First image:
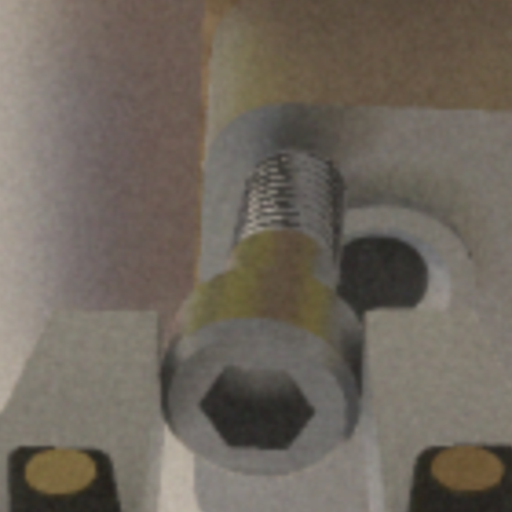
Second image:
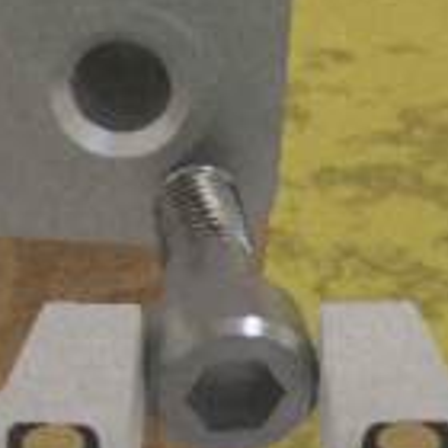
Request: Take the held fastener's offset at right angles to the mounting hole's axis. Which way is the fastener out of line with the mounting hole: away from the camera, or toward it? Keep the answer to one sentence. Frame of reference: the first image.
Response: It is out of line toward the camera.
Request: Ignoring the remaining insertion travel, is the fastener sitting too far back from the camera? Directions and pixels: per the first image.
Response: No.
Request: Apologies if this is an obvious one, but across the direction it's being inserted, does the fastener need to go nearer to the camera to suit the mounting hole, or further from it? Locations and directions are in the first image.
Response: further
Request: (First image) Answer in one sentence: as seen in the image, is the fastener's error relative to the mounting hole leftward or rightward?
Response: Its error is leftward.
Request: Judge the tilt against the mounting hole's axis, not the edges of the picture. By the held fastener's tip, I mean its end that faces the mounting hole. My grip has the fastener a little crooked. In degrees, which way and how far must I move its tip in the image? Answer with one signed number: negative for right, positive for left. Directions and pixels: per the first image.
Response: 6°
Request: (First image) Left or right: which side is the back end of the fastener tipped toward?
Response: Left
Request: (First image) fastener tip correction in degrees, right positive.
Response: -6
